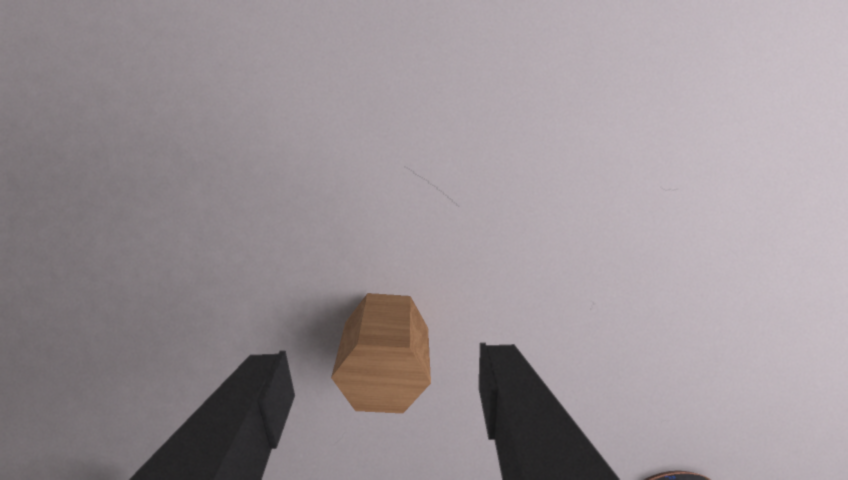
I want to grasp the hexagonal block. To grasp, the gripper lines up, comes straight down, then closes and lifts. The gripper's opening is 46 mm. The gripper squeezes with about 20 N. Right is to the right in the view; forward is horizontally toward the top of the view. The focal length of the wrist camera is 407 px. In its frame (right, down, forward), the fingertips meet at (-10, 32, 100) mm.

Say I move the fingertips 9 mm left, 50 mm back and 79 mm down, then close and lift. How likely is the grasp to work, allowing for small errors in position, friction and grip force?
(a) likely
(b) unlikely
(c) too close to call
a

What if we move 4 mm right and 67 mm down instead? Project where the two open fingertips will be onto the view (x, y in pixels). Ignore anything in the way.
(346, 251) and (462, 247)

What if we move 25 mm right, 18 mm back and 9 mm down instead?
(396, 398) and (557, 392)

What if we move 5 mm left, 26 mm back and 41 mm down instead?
(319, 348) and (445, 343)

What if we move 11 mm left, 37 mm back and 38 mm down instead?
(303, 378) and (429, 373)

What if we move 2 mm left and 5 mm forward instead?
(280, 356) and (472, 348)

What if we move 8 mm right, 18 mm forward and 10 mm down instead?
(324, 287) and (509, 280)

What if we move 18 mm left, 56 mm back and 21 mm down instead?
(276, 456) and (408, 450)
